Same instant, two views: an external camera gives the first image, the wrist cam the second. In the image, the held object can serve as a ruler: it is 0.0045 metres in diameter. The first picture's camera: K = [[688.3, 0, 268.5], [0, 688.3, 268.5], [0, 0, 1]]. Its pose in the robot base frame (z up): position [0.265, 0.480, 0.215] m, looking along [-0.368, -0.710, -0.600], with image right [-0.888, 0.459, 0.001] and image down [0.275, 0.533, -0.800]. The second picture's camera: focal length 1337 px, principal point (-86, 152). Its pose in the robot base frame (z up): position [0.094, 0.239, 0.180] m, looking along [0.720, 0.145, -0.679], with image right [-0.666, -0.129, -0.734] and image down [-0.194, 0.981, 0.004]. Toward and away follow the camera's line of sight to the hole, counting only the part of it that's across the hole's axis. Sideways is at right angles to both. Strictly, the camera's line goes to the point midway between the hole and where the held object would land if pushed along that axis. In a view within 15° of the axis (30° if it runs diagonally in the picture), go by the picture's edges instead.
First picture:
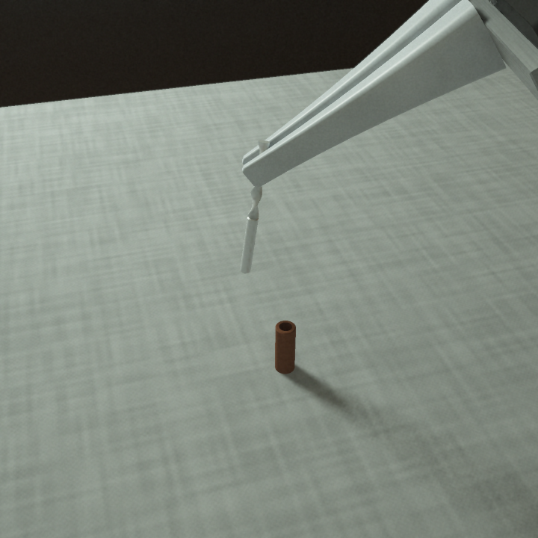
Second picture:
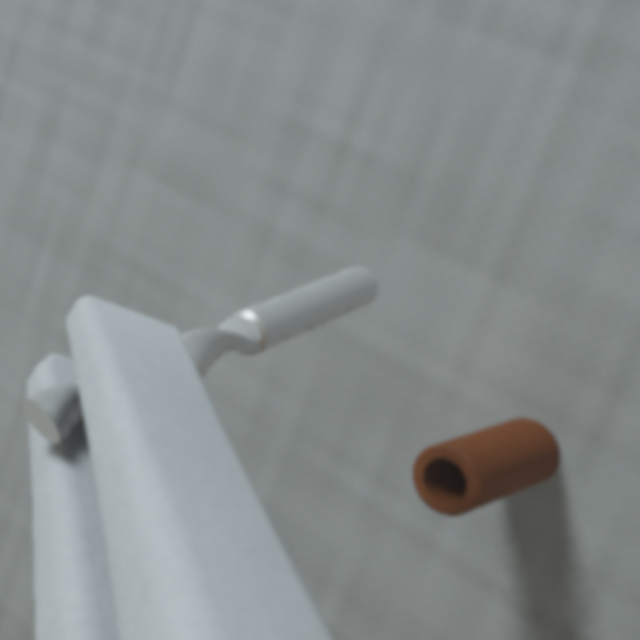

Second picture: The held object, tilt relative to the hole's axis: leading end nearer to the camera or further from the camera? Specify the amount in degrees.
Further, 3°
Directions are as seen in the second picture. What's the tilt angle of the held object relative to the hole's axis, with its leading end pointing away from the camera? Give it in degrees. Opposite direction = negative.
3
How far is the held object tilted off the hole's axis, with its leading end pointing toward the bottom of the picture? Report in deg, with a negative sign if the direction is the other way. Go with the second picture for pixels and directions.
-7
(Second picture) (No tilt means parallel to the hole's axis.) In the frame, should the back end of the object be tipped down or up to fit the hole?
up
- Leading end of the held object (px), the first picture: (245, 270)
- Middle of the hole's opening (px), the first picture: (285, 326)
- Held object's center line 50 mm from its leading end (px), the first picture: (260, 168)
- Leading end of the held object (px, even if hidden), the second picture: (360, 285)
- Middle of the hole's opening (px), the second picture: (444, 480)
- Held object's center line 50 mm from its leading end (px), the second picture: (118, 387)
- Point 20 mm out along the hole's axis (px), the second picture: (360, 511)
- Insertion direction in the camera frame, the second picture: [0.73, 0.00, 0.68]
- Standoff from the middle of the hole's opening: 15.7 mm
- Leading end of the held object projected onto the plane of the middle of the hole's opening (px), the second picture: (426, 276)
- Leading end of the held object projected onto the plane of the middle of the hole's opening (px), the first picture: (245, 299)
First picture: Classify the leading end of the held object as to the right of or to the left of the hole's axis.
Left
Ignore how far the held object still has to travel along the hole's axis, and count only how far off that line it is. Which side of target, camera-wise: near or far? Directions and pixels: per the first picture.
Far.
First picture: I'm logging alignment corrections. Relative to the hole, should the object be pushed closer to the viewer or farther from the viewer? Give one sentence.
It should be pushed closer to the viewer.
